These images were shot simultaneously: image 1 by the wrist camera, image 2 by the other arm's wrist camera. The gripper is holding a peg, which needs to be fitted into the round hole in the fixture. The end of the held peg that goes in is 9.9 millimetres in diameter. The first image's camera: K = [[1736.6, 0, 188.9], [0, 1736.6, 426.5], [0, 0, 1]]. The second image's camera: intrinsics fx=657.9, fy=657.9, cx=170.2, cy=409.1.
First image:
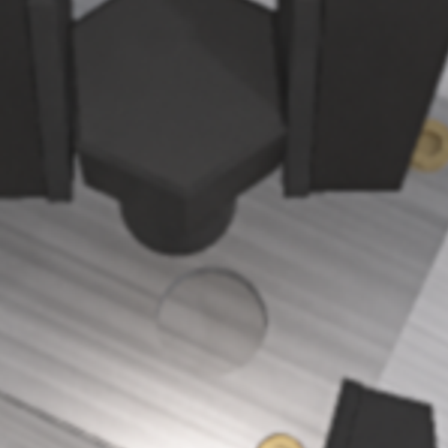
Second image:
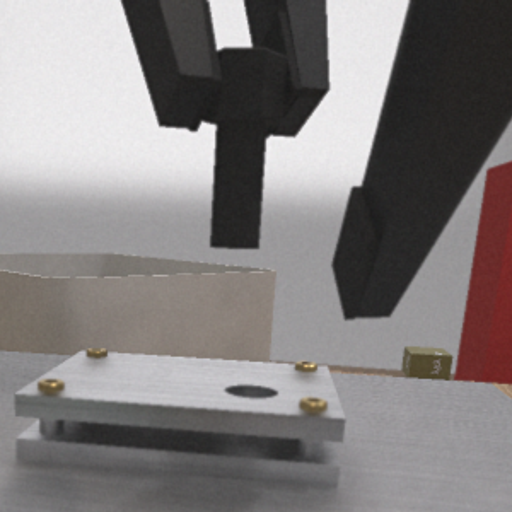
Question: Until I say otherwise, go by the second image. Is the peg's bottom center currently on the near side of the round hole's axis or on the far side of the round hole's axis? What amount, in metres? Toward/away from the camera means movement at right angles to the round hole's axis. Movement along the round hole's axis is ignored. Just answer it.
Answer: 0.004 m to the far side

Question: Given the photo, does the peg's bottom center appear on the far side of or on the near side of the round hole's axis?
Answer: Far side
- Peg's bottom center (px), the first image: (177, 198)
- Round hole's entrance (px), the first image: (211, 321)
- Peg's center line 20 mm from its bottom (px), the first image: (176, 136)
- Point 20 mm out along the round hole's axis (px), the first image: (215, 286)
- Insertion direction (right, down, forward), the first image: [0.00, 0.09, 1.00]
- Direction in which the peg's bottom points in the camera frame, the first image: [0.00, 0.09, 1.00]
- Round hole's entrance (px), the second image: (251, 391)
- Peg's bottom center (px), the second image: (234, 248)
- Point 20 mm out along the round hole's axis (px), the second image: (258, 293)
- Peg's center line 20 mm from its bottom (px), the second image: (240, 140)
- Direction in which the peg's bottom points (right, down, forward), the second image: [-0.03, 0.96, 0.28]
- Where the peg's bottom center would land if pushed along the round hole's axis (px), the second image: (226, 385)
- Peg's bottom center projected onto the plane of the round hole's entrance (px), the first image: (178, 261)

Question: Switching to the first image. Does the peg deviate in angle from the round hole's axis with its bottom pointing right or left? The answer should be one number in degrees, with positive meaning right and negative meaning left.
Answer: 0.0
